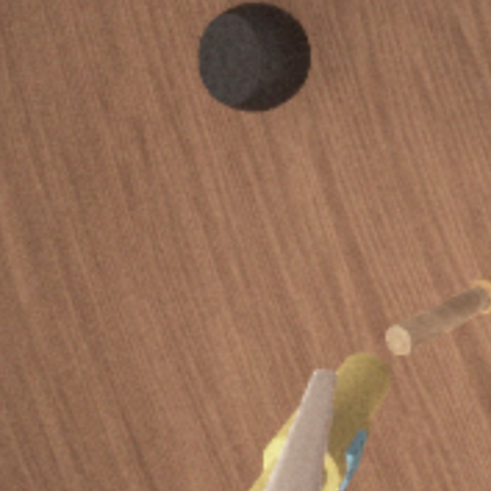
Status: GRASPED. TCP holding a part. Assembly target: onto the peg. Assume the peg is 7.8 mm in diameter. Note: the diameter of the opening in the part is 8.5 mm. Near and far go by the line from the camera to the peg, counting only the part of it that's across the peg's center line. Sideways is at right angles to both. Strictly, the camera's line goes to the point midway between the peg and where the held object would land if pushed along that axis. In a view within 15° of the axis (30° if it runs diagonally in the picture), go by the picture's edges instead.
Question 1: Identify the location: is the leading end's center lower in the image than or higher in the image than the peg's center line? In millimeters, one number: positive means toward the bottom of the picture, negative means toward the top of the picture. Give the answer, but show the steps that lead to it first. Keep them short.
Leading end at (366, 376), peg at (394, 343)
Gap along the axis ≈ 13.0 mm
Pushed straight on, it lands at (397, 359)
Its miss has a component of 15.9 px toward the bottom of the picture
Scale that way ≈ 3.99 px/mm
Offset = 15.9 / 3.99 = 4.0 mm
Answer: 4.0
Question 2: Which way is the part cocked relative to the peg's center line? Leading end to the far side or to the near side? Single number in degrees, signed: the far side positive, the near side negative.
12
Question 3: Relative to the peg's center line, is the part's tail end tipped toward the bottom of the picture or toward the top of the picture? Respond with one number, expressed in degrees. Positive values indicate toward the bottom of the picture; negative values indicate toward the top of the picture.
14
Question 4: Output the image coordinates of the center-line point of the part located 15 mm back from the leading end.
(345, 406)
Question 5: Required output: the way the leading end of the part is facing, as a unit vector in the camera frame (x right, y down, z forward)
[0.24, -0.30, 0.92]
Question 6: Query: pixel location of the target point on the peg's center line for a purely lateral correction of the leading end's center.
(363, 359)
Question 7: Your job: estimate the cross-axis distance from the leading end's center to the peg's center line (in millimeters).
4.3 mm
